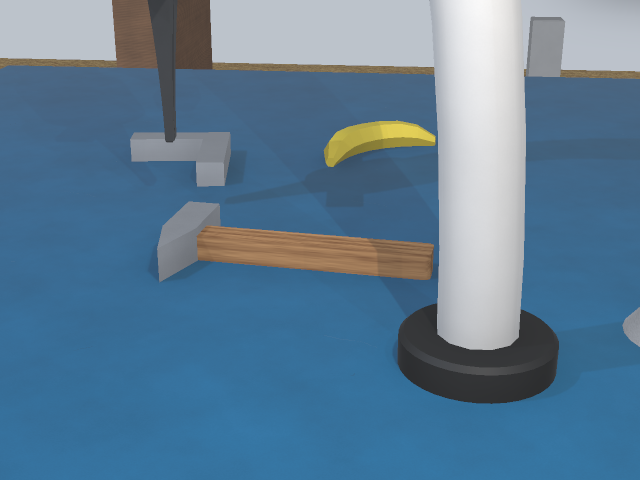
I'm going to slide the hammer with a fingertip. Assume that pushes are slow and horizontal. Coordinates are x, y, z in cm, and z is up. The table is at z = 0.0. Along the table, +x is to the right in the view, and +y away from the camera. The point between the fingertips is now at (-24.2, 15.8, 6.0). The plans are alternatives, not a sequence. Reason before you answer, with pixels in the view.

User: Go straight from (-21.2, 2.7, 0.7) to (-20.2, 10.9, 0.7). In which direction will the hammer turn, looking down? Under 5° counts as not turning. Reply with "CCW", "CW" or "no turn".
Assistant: Center of mass: (200, 237)
Path: (190, 264) to (217, 223)
Looking along the push, its line passes 0.2 cm right of the center of mass.
The fingertip meets that side 68° from head-on, so it slides along it, and the force ends up right of the center of mass.
That turns it counterclockwise.
Answer: CCW

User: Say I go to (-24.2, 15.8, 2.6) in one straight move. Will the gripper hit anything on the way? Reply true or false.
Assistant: Path of the gripper's tip: (171, 140) to (173, 180)
Height above the table: 6.0 cm to 2.6 cm
Nothing is in the way.
Answer: false
